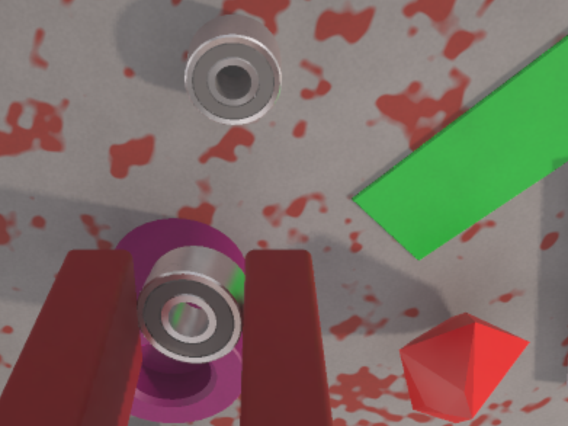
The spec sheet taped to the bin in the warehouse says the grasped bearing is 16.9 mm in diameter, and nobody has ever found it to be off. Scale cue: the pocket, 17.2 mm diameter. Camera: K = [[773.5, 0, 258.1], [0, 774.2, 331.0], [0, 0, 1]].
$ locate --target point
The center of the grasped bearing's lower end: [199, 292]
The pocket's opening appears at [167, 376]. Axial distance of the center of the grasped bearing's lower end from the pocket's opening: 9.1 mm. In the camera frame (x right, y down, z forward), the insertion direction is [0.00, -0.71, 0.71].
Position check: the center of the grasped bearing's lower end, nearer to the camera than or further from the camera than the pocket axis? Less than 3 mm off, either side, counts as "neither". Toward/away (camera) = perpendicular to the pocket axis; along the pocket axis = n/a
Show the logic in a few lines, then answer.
Leading end at [199, 292], pocket at [167, 376]
Gap along the axis ≈ 9.1 mm
Pushed straight in, it lands at [202, 256]
Its miss has a component of 121.4 px nearer to the camera
Scale that way ≈ 3.86 px/mm
Offset = 121.4 / 3.86 = 31.5 mm
Answer: nearer

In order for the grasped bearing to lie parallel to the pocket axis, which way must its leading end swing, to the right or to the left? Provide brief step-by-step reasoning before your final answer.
Leading end at [199, 292]
10 mm back along its center line: [186, 325]
If it were straight, that would be at [195, 335]
The difference has a component of 10.5 px to the left
At about 6.56 px/mm, that's 10.5 / 6.56 = 1.6 mm
Its rear end leans asin(1.6 / 10) = 9° that way, so its leading end points to the right
Answer: left

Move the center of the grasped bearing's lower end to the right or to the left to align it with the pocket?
left

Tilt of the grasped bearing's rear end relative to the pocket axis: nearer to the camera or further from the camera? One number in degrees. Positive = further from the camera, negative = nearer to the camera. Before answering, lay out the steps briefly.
Leading end at [199, 292]
10 mm back along its center line: [186, 325]
If it were straight, that would be at [195, 335]
The difference has a component of 7.7 px nearer to the camera
At about 4.62 px/mm, that's 7.7 / 4.62 = 1.7 mm
Its rear end leans asin(1.7 / 10) = 10° that way, so its leading end points further from the camera
Answer: -10
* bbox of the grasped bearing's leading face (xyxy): [148, 246, 250, 335]
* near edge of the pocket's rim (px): [170, 346]
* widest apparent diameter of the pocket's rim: 87 px
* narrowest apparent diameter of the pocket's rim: 57 px
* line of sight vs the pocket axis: 49°
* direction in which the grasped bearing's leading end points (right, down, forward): [0.14, -0.56, 0.82]
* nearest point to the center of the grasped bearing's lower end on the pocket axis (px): [164, 411]
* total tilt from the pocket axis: 13°
